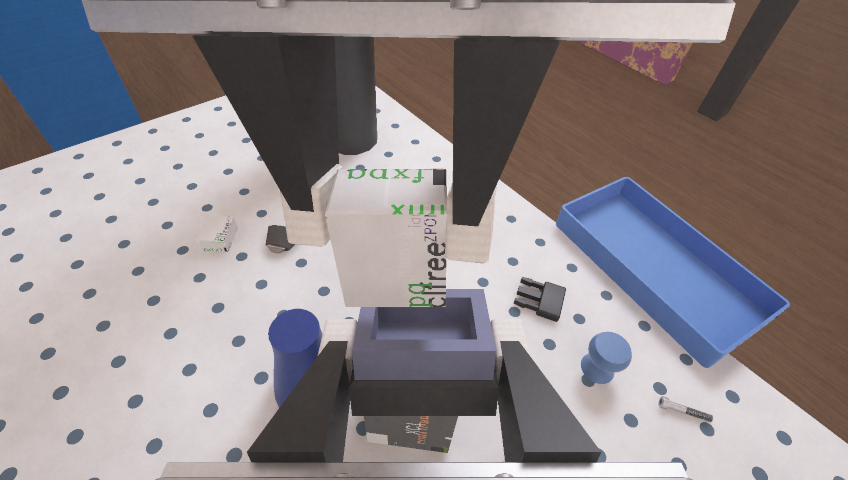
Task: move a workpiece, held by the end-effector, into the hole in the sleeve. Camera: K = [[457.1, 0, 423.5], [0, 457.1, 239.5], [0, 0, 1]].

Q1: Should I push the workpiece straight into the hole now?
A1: No. Tilt the workpiece's tail end 15.1° farther from the camera, pivoting on its leading end. Shift the workpiece 7.3 mm right and 1.4 mm farther from the camera. Then slide it straight in.
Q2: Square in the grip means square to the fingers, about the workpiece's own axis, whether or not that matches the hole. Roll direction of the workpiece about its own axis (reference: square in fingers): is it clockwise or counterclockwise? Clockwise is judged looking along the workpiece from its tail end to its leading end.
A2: Counterclockwise
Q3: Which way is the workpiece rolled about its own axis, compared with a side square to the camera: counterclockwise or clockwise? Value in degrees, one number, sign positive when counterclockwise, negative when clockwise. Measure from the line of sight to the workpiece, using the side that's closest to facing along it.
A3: -7.5
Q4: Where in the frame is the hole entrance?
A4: (424, 317)
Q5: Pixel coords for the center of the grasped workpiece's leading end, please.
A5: (397, 284)
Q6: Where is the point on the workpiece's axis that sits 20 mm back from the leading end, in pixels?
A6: (392, 230)
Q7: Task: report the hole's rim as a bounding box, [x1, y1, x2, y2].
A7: [370, 297, 477, 339]
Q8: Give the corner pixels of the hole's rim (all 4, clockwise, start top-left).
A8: (377, 297), (470, 297), (477, 339), (370, 339)
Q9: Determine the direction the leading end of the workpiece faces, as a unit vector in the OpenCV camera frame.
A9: [0.02, 0.72, 0.69]
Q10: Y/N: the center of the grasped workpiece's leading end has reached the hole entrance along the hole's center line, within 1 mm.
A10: No
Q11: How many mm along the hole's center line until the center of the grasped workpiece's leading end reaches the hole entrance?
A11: 12.5 mm
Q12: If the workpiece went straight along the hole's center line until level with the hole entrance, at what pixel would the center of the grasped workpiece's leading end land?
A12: (398, 320)
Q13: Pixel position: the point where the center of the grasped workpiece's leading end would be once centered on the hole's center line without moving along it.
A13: (424, 281)
